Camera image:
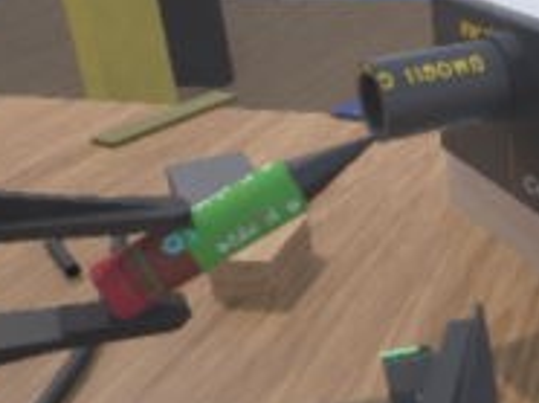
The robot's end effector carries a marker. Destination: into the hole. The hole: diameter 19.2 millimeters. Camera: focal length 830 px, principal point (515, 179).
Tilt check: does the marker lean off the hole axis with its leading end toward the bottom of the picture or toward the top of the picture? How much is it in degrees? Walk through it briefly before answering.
Leading end at (375, 136)
50 mm back along its center line: (229, 222)
If it were straight, that would be at (209, 173)
The difference has a component of 52.9 px toward the bottom of the picture
At about 3.5 px/mm, that's 52.9 / 3.5 = 15.1 mm
Its back end leans asin(15.1 / 50) = 18° that way, so its leading end points toward the top of the picture
Answer: 18° up
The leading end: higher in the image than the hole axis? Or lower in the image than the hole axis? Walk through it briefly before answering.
Leading end at (375, 136), hole at (372, 102)
Gap along the axis ≈ 3.8 mm
Pushed straight in, it lands at (387, 134)
Its miss has a component of 33.7 px toward the bottom of the picture
Scale that way ≈ 3.2 px/mm
Offset = 33.7 / 3.2 = 10.5 mm
Answer: lower
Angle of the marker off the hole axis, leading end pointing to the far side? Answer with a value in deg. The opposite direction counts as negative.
-7
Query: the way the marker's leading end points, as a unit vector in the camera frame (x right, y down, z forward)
[0.80, -0.52, 0.30]
